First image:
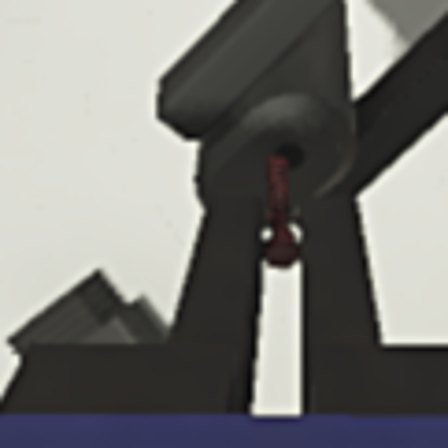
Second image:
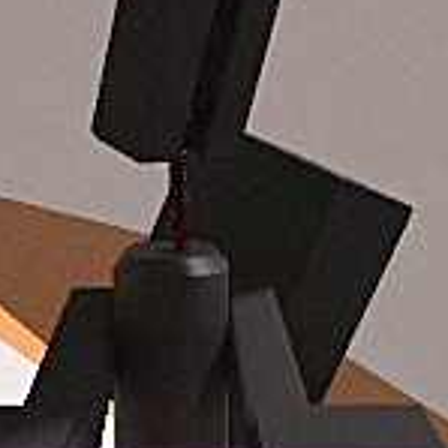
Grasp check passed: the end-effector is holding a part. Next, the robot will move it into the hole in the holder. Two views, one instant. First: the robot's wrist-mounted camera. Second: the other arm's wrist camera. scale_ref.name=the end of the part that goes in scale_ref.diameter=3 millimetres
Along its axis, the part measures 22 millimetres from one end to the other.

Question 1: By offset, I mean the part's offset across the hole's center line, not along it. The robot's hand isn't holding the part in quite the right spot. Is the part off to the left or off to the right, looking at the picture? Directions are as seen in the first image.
It's off to the left.

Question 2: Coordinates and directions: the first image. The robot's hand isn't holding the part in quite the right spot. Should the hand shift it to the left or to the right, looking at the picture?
It should shift it to the right.

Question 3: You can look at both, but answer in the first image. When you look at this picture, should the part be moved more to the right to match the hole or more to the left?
right

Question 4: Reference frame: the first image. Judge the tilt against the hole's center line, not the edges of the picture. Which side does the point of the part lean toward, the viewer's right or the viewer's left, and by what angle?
The viewer's left, 3°

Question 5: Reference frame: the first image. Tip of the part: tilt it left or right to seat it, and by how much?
Right by 3°

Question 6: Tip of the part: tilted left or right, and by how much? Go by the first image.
Left by 3°
